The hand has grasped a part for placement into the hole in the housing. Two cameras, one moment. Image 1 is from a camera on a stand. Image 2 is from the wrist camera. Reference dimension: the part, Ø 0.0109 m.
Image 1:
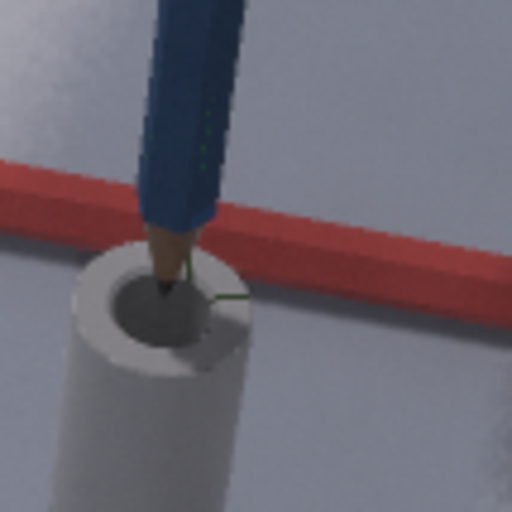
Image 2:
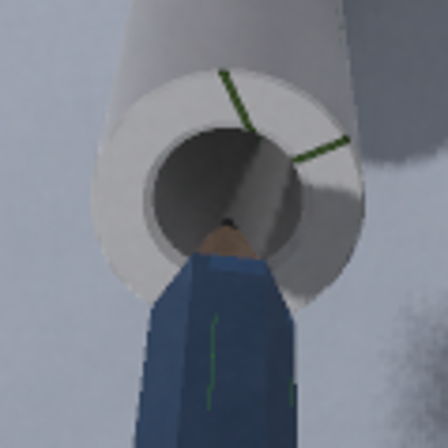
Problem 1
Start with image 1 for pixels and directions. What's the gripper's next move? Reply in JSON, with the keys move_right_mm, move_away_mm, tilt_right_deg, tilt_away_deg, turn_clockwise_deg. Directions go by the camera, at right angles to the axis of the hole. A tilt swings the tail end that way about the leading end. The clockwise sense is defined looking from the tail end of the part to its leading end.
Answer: {"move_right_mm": 0.1, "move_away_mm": 0.7, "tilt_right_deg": 0, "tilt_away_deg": 0, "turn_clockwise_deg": 0}

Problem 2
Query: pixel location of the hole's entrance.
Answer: (163, 306)

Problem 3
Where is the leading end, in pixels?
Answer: (163, 294)

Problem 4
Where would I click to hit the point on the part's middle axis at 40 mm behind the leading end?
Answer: (193, 68)

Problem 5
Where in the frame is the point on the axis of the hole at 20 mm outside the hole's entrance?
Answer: (177, 196)

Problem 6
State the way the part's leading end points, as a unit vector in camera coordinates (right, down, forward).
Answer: [-0.05, 0.74, 0.67]

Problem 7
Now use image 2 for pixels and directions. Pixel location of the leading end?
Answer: (227, 224)

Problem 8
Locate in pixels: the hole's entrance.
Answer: (228, 202)

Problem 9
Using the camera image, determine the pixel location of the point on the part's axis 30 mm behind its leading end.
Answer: (218, 403)

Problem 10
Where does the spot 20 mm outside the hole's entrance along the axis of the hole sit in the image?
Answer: (223, 309)

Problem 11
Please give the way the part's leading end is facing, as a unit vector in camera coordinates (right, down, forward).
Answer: [-0.01, -0.19, 0.98]

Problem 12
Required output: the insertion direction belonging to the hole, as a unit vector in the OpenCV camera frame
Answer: [-0.01, -0.19, 0.98]

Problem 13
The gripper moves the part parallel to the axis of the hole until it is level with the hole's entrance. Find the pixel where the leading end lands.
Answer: (227, 210)

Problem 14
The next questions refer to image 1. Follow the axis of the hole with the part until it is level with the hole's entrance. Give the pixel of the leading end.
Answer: (161, 310)
